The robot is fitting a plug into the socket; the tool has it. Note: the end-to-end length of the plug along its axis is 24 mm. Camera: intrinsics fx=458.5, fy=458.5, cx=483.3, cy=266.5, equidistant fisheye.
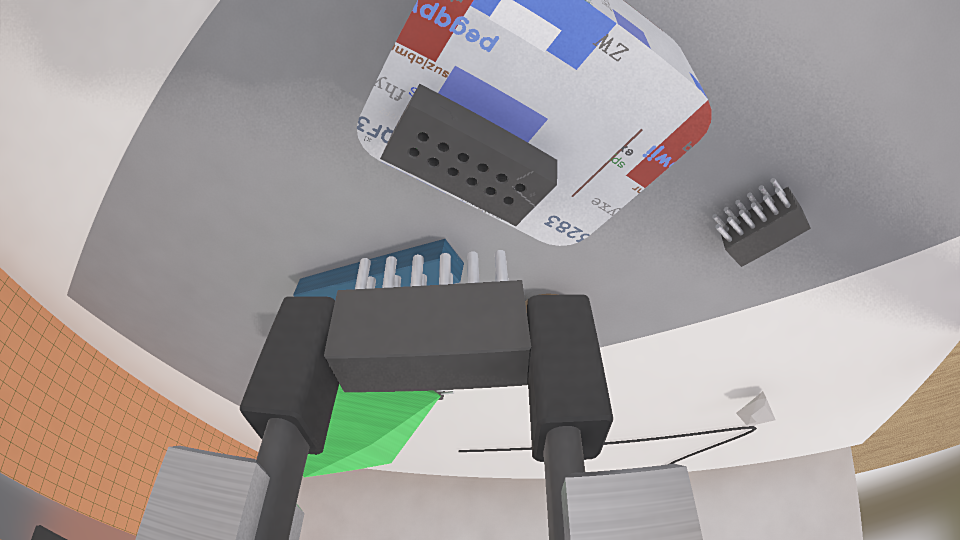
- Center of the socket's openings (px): (467,170)
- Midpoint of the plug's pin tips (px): (433,267)
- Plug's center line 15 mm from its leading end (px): (430,330)
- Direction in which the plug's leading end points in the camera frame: [-0.05, -0.71, 0.70]
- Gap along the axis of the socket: 28 mm
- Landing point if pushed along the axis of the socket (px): (457,173)
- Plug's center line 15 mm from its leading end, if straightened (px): (417,335)
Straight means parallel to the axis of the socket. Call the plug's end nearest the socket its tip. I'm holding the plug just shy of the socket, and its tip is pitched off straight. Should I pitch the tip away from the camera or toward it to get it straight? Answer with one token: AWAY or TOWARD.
TOWARD
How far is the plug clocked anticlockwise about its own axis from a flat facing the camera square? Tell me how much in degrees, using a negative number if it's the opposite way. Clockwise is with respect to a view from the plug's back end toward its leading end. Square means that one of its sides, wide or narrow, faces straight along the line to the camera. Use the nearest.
+8
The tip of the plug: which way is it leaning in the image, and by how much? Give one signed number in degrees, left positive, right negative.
8°
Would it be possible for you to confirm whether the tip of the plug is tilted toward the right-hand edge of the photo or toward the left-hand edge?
It is tilted toward the left-hand edge.
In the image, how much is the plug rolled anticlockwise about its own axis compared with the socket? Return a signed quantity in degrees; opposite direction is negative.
+32
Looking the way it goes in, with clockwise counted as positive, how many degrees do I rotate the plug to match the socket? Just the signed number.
+32
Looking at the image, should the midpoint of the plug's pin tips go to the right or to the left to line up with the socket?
Right
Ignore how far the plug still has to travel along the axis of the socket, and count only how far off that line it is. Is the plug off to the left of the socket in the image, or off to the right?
It's off to the left.
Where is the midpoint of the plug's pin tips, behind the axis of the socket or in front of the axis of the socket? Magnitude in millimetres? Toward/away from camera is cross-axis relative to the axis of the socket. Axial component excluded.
2 mm behind
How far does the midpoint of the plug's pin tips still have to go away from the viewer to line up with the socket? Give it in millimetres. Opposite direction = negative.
-2
